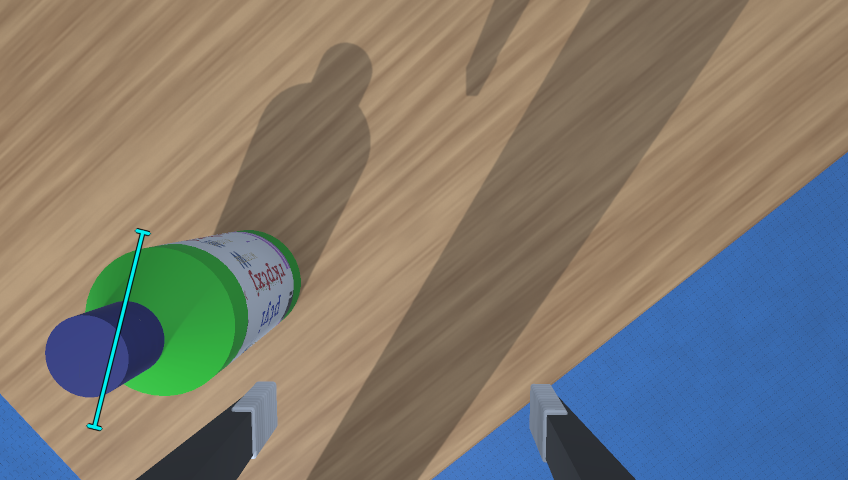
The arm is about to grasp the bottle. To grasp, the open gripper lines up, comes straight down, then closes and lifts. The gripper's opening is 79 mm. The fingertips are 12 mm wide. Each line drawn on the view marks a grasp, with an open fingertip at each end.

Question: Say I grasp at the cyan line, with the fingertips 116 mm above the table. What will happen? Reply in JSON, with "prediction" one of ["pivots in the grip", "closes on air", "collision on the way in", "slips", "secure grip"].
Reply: {"prediction": "secure grip"}

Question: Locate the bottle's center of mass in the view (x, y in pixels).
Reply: [206, 301]
